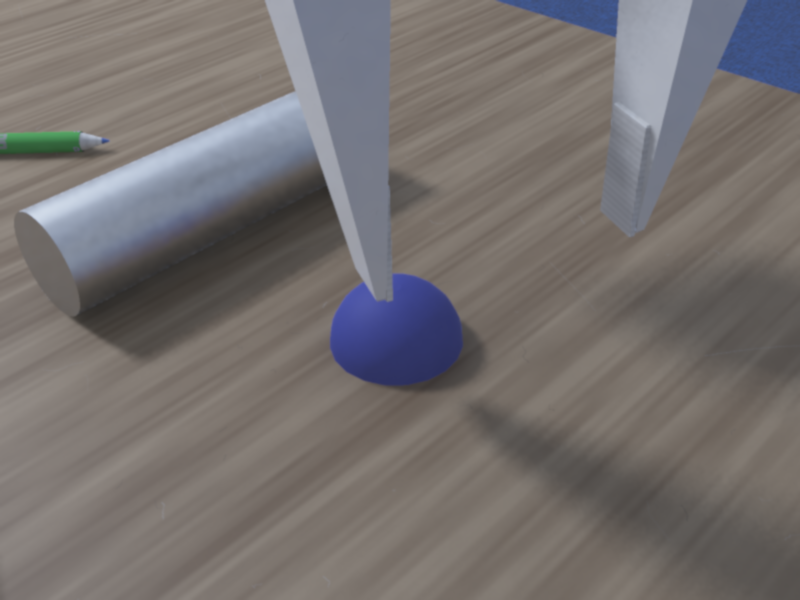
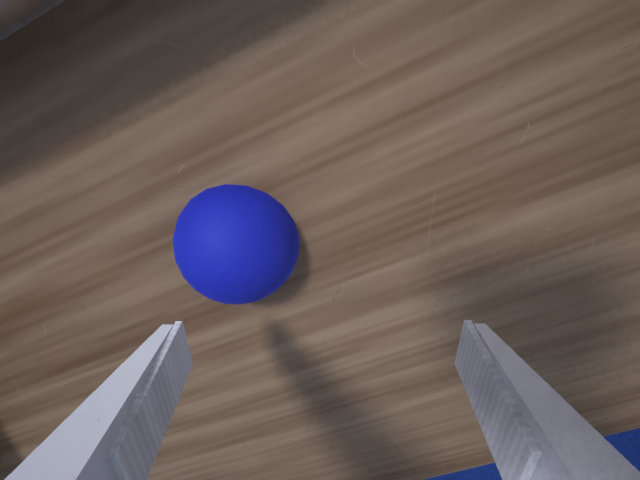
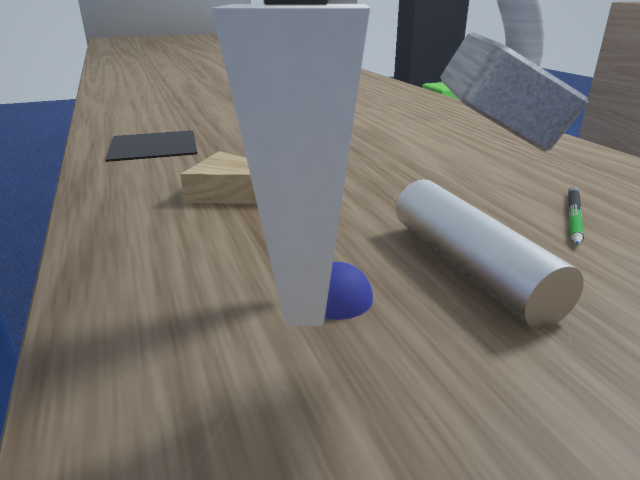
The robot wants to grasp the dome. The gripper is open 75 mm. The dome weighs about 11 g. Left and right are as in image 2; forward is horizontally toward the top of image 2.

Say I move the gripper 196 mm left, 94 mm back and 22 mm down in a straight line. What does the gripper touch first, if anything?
The triangular wooden block
